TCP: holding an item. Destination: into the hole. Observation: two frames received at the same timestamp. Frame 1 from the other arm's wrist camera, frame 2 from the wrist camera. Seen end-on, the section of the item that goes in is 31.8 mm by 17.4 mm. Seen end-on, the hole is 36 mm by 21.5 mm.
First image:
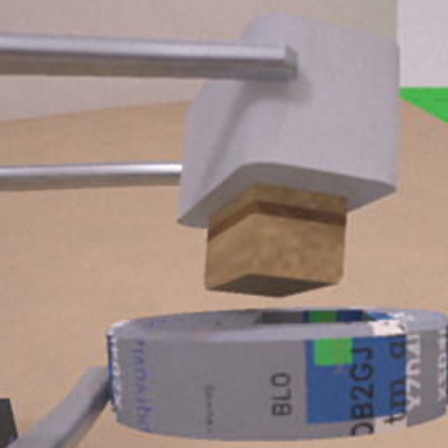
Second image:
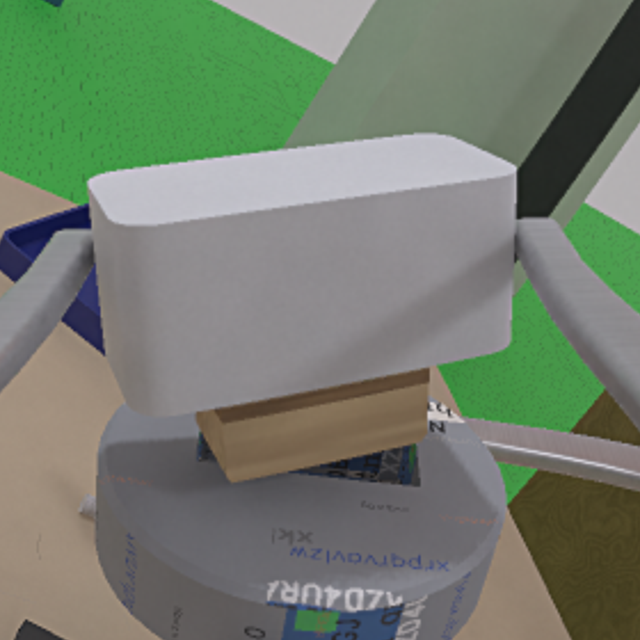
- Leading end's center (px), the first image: [267, 287]
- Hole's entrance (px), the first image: [313, 316]
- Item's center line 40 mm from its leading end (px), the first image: [280, 92]
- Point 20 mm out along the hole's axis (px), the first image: [310, 211]
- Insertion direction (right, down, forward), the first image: [0.04, 0.99, 0.16]
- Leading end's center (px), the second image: [309, 437]
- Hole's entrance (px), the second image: [309, 435]
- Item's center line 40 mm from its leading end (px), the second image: [302, 188]
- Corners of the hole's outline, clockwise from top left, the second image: [208, 386], [412, 411], [421, 487], [193, 460]
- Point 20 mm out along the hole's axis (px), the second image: [326, 331]
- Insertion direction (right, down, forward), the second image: [-0.10, 0.90, 0.42]
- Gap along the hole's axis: 6 mm
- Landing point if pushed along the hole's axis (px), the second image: [305, 466]
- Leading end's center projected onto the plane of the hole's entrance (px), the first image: [268, 317]
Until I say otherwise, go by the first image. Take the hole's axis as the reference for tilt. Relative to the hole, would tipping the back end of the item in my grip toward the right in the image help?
No
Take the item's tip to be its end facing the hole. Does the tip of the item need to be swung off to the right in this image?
Yes.
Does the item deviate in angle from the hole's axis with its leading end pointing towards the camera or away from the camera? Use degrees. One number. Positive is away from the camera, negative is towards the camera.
-9.1
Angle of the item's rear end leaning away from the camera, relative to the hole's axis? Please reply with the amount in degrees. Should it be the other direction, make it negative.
9.1
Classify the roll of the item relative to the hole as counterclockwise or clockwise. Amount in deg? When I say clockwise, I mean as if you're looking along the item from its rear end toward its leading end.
Counterclockwise, 21.1°
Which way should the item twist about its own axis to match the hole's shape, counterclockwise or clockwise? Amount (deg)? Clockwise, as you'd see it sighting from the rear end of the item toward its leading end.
Clockwise, 21.1°
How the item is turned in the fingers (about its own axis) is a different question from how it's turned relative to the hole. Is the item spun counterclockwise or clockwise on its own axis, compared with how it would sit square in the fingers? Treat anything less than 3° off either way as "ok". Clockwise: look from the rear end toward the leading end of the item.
Counterclockwise
